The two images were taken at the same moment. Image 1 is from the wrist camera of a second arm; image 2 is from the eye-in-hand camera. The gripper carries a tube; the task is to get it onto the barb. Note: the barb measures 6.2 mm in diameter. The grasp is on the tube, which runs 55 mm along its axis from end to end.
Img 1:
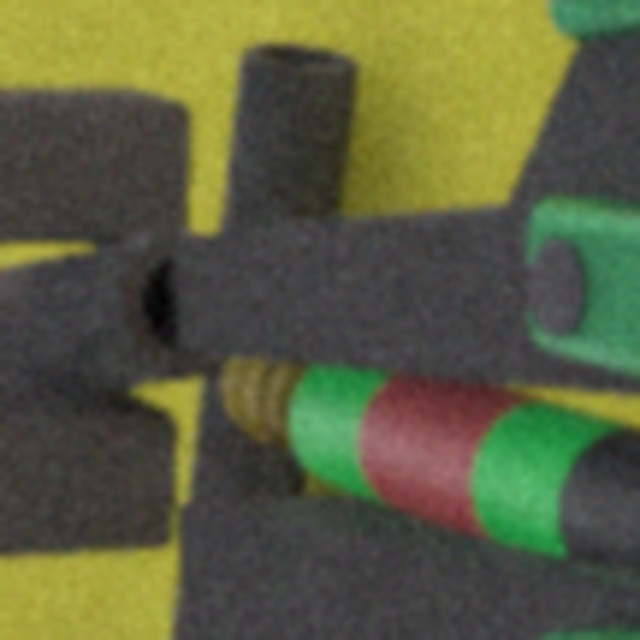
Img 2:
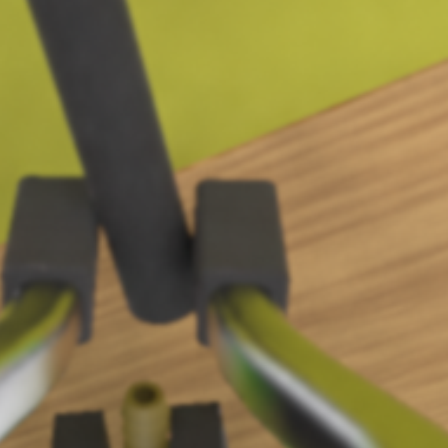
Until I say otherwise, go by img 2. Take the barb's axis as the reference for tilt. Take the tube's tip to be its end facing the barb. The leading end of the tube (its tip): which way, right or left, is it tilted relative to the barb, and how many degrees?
Right, 11°
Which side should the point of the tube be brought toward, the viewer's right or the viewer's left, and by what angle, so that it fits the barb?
The viewer's left, 11°
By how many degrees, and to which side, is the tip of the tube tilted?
11° to the right
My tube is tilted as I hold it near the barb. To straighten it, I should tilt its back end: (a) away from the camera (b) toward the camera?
a
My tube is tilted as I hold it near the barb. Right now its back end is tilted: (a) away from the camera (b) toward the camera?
b
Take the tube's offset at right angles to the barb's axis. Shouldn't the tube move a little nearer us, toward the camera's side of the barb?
Yes
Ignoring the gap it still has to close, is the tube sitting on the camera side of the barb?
No
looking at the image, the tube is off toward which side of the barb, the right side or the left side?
the right side
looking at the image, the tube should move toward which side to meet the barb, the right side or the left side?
the left side
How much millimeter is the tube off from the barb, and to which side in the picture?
3.0 mm to the right
